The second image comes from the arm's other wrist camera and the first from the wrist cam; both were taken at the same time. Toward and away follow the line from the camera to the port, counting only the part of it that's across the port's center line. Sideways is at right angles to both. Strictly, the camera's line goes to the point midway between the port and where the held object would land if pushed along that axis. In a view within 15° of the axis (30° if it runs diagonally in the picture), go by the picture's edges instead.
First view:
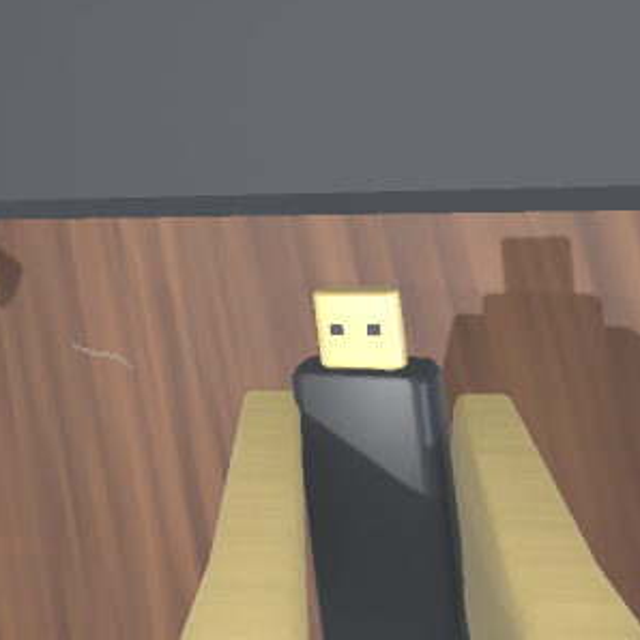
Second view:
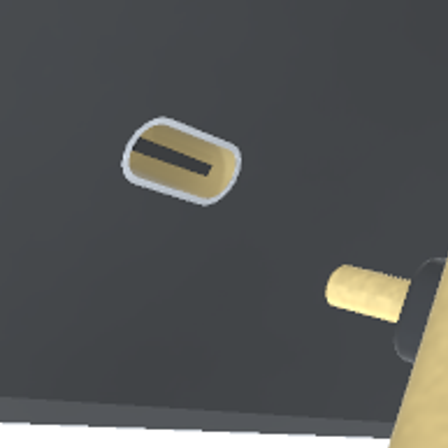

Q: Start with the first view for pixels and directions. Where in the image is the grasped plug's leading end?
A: (355, 290)
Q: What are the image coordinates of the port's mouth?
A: (478, 199)
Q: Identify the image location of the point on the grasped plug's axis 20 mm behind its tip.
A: (380, 506)
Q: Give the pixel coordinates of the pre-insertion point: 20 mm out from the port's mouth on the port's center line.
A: (495, 424)
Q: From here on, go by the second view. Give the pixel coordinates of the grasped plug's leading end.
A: (361, 289)
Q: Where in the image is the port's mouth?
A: (185, 162)
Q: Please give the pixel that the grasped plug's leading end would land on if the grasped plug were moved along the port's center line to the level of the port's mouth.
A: (267, 250)
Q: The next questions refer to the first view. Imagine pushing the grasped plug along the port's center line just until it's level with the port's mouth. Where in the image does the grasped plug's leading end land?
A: (349, 205)
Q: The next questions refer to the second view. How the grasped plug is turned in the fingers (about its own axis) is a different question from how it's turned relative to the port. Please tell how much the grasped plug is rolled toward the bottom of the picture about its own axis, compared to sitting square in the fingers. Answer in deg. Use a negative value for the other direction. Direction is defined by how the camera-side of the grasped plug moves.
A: 23
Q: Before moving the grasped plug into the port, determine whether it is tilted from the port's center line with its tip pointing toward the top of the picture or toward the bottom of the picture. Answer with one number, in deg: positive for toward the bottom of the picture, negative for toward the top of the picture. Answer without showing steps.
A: 6
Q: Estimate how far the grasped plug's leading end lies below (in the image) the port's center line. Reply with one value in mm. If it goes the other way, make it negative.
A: 2.9
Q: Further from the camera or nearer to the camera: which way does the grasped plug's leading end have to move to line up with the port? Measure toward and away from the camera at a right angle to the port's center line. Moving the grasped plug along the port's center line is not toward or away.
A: Nearer
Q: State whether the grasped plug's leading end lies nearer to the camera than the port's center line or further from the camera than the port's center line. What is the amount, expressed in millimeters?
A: Further, 11.5 mm
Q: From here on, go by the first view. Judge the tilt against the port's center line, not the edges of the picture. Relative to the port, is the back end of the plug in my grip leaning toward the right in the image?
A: Yes
